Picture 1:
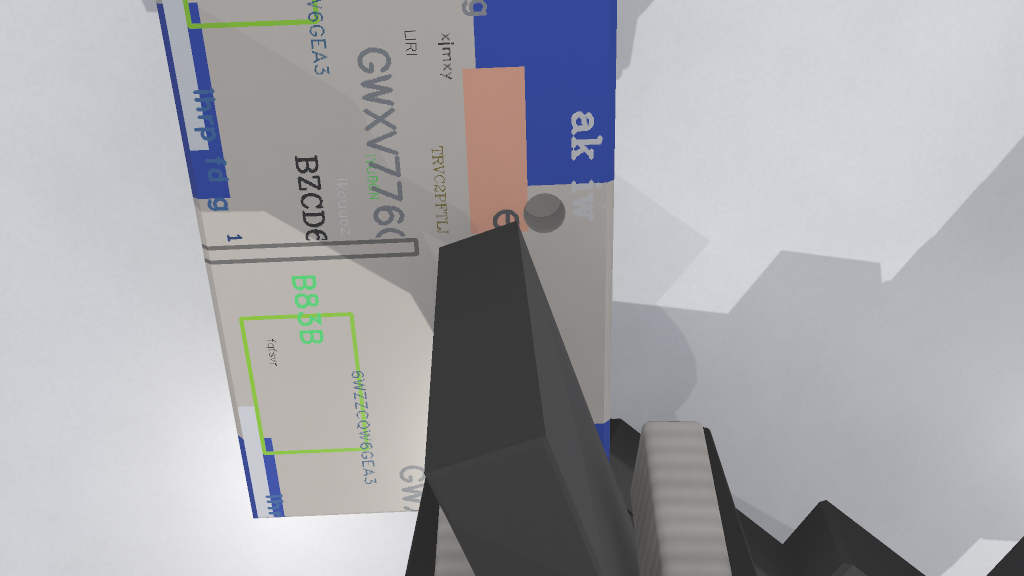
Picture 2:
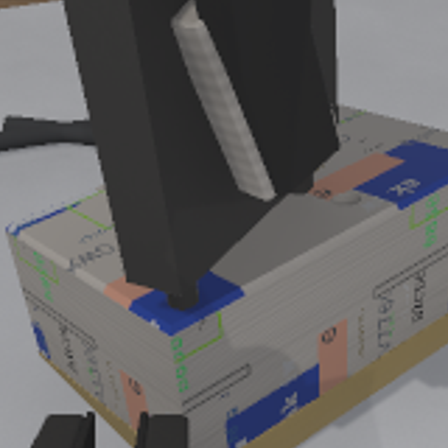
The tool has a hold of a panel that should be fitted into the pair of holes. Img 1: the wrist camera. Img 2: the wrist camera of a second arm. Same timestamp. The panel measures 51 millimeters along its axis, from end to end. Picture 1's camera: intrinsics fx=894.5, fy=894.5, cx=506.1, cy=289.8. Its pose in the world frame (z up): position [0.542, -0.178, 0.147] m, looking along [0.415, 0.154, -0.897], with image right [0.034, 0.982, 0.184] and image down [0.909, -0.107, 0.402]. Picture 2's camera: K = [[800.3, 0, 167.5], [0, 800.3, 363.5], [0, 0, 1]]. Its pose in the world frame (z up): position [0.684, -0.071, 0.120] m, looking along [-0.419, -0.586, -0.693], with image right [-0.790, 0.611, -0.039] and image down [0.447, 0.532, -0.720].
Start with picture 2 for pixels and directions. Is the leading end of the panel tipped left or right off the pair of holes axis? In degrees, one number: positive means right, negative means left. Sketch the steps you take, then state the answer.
Leading end at [246, 241]
10 mm back along its center line: [240, 189]
If it were straight, that would be at [242, 188]
The difference has a component of 1.3 px left
At about 6.1 px/mm, that's 1.3 / 6.1 = 0.2 mm
Its rear end leans asin(0.2 / 10) = 1° that way, so its leading end points right
Answer: 1
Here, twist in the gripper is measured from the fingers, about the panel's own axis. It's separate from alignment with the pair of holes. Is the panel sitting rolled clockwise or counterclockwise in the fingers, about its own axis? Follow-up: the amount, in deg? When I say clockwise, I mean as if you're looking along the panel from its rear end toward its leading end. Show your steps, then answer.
Across its leading end, its midline runs from [234, 239] to [259, 244]
Square in the fingers, that would run from [237, 237] to [255, 246]
So it's rolled about 20° counterclockwise
Answer: Counterclockwise, 20°
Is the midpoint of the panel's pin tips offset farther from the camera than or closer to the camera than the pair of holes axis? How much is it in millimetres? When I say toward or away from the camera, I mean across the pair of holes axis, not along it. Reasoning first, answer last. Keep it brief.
Picture 2: leading end at [246, 241], pair of holes at [267, 239]
Picture 1: leading end at [541, 373], pair of holes at [546, 344]
Let g be the gap along the axis, d the offset away from picture 2's camera, and s the offset to the right in picture 2
s ≈ -3.6 mm
In picture 2 it looks -0.1 mm out along the axis: 0.88 g + 0.48 d + 0.01 s = -0.1
In picture 1 it looks 3.9 mm out along the axis: 0.47 g - 0.64 d - 0.61 s = 3.9
Solving: g = 1.0 mm, d = -1.9 mm
Answer: Closer, 1.9 mm
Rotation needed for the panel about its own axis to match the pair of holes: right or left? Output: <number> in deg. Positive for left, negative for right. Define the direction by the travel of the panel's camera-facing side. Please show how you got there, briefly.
Across its leading end, its midline runs from [234, 239] to [259, 244]
Matched to the pair of holes, that would run from [237, 237] to [256, 246]
So it's rolled about 18° right
Answer: 18
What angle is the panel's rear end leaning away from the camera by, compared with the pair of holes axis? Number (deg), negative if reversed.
-2
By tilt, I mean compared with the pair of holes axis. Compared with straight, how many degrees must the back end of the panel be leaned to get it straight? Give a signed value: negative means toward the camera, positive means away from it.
+2°
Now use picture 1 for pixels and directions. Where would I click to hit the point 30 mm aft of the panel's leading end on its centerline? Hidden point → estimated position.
[561, 516]
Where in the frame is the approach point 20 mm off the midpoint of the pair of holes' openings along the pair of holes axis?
[557, 422]
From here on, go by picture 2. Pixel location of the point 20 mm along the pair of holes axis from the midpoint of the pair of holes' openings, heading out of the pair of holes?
[260, 128]
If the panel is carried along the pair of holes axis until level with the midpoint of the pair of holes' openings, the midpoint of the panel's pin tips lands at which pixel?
[247, 246]
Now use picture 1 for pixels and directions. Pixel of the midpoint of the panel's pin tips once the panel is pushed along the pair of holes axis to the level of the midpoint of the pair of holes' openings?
[540, 370]
